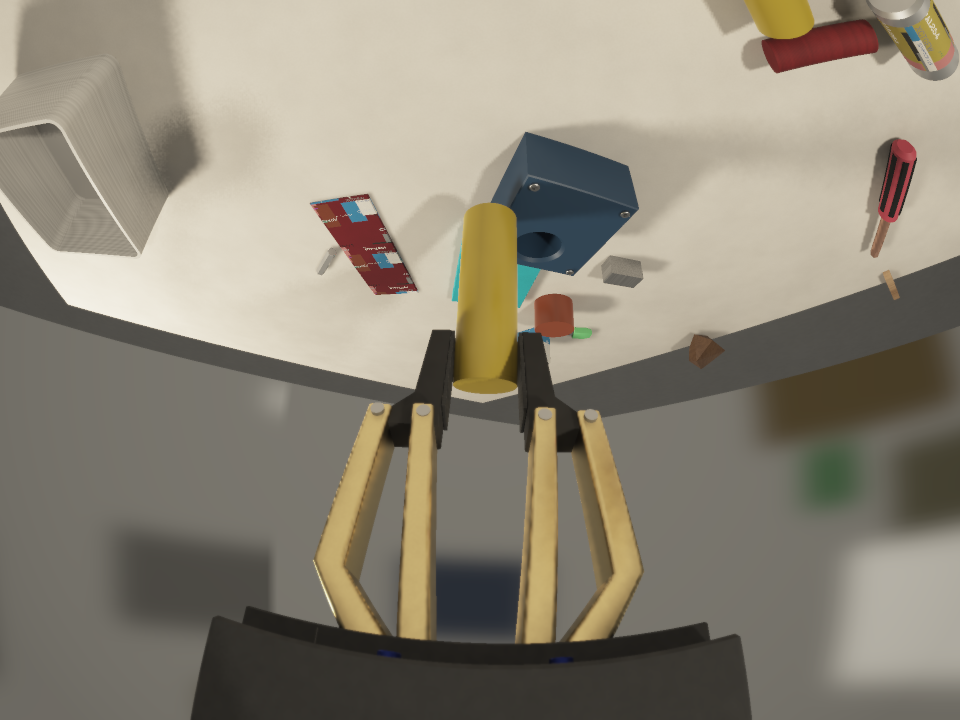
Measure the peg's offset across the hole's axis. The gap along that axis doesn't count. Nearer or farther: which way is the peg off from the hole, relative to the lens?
Nearer
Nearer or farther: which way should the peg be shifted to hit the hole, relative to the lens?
Farther
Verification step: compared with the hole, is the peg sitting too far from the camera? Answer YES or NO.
NO
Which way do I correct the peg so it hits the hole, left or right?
right
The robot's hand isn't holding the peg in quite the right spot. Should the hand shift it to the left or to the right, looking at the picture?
It should shift it to the right.
